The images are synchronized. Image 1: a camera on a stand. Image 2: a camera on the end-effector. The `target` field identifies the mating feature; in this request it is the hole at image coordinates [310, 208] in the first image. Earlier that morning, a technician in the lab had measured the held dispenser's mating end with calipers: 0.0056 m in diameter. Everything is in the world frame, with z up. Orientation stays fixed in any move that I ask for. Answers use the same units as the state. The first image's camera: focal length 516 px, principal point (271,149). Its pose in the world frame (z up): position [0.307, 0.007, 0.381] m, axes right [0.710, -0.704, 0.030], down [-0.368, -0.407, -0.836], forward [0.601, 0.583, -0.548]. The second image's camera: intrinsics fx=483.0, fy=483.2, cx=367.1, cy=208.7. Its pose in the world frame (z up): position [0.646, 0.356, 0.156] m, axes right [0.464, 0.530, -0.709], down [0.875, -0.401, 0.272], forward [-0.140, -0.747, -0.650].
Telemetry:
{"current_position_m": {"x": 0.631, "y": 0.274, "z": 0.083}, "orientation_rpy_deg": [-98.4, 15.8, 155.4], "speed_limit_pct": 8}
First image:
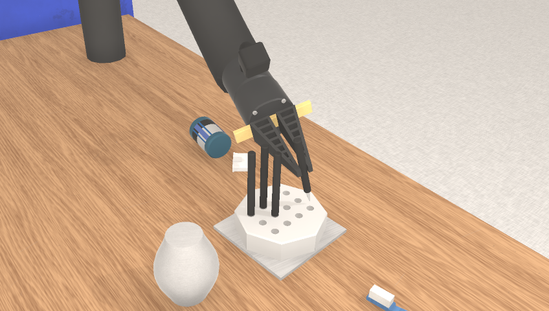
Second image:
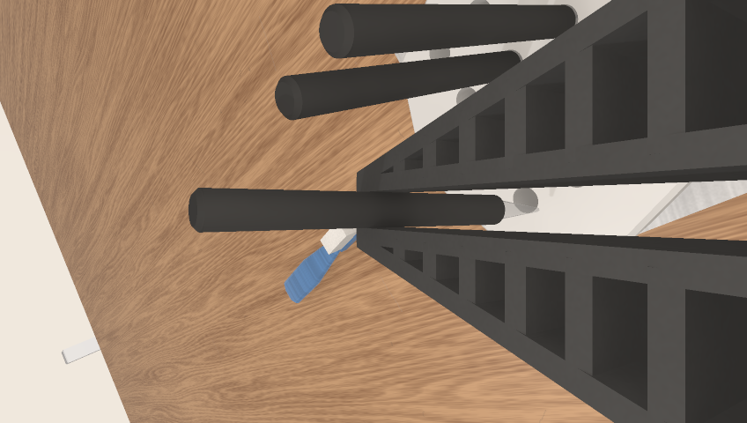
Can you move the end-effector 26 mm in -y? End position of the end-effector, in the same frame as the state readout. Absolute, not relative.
{"x": 0.631, "y": 0.248, "z": 0.083}
